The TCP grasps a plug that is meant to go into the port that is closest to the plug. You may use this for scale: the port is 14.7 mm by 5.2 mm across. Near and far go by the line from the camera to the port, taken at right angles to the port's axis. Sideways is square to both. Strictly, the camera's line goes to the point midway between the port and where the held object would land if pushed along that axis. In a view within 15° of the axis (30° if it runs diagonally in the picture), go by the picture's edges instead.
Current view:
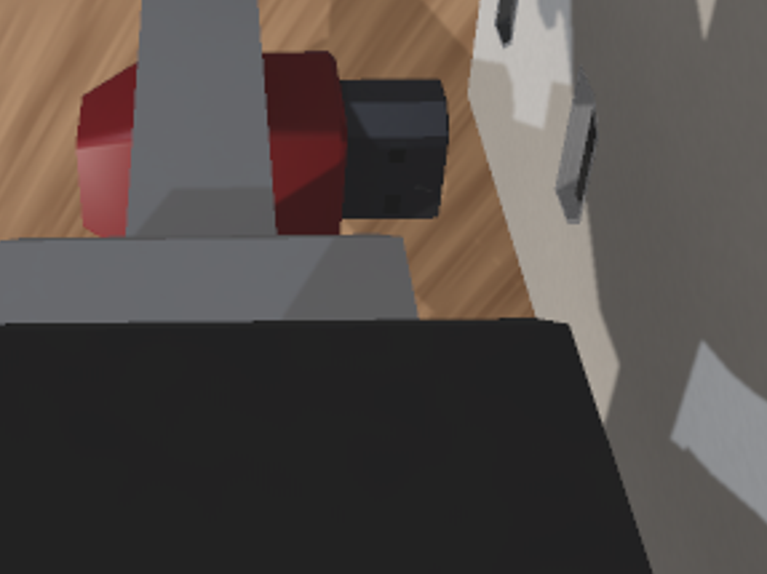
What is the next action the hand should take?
It's lined up and straight, so guide it straight in.
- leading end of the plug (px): [439, 157]
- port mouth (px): [577, 154]
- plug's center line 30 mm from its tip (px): [96, 160]
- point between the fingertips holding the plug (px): [201, 132]
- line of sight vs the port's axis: 72 degrees
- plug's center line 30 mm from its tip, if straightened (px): [96, 161]
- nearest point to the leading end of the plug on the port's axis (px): [438, 156]
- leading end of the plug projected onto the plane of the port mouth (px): [578, 156]
